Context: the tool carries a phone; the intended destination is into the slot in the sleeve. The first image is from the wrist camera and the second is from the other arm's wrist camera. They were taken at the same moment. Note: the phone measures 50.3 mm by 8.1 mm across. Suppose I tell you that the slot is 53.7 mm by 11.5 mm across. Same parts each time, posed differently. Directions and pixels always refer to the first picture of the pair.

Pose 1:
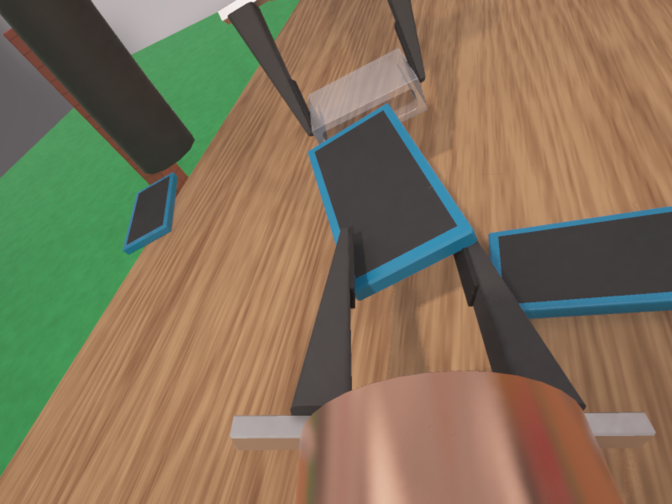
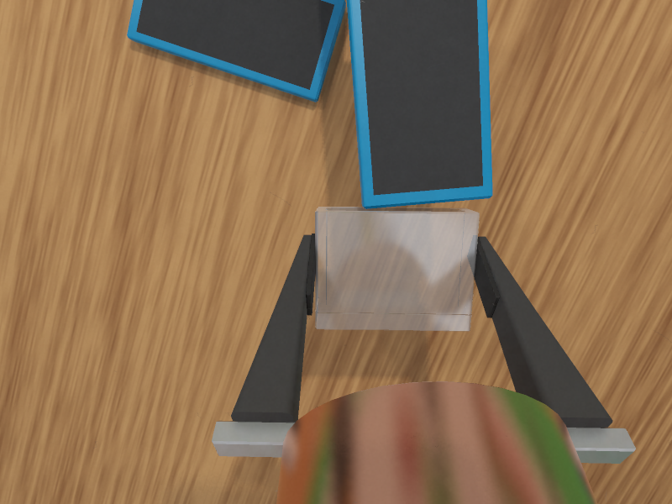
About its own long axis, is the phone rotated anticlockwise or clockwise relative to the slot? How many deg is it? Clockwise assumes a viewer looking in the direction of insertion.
Anticlockwise, 3°
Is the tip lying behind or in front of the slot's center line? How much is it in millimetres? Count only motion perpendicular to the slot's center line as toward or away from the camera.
Behind, 2 mm
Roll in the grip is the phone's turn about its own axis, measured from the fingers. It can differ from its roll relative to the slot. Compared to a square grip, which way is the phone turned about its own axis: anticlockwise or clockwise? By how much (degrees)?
Anticlockwise, 26°
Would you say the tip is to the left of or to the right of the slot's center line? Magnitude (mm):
Left, 12 mm
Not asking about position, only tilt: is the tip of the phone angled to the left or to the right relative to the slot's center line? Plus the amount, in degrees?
Left, 6°
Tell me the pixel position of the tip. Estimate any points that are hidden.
[349, 132]
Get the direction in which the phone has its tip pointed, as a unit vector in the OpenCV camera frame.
[-0.21, -0.69, 0.70]

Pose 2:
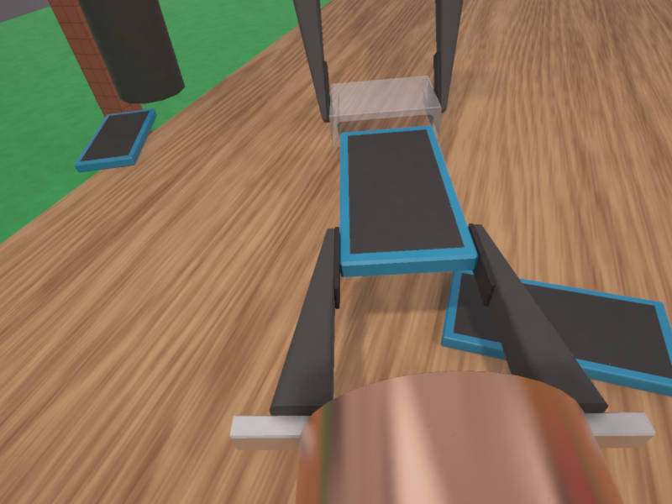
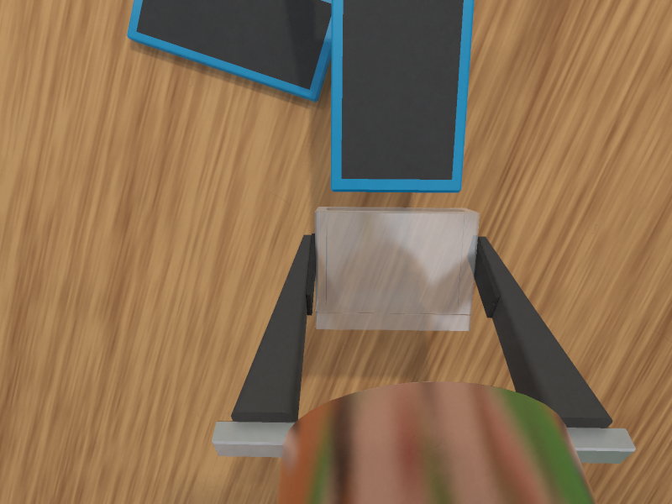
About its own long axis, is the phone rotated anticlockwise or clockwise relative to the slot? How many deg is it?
0°
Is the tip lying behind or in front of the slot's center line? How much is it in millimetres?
Behind, 1 mm
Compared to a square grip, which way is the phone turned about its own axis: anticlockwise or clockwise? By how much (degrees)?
Anticlockwise, 3°
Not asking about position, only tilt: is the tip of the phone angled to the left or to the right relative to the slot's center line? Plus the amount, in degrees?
0°
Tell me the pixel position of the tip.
[386, 135]
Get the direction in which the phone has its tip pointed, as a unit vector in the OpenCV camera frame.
[0.01, -0.68, 0.73]

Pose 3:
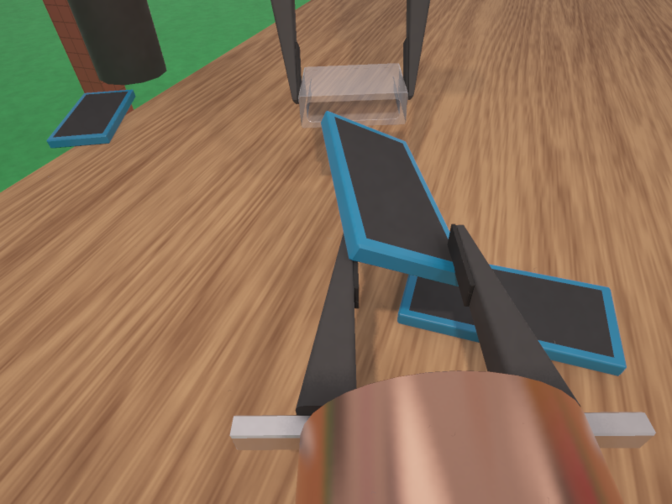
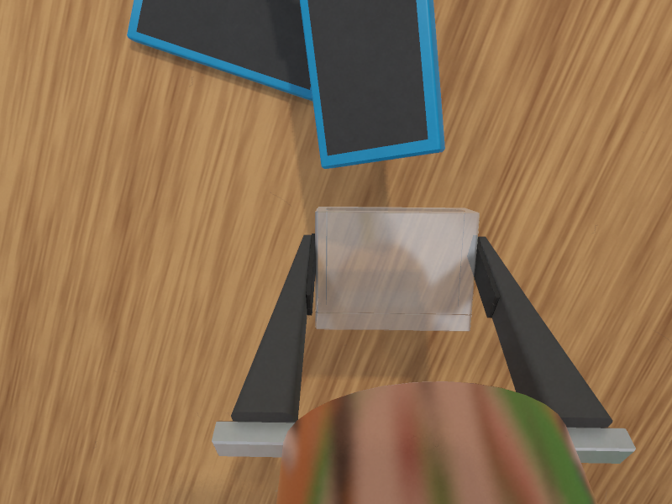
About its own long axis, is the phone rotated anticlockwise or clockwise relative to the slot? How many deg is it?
Clockwise, 28°
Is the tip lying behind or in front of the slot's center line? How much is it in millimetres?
Behind, 5 mm
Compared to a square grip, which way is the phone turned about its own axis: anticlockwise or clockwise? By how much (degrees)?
Clockwise, 28°
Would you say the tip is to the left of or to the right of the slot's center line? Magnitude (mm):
Right, 6 mm
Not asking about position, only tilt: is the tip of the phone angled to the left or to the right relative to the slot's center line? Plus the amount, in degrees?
Left, 8°
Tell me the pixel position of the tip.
[364, 132]
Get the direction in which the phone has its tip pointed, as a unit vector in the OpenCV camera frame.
[-0.12, -0.69, 0.71]
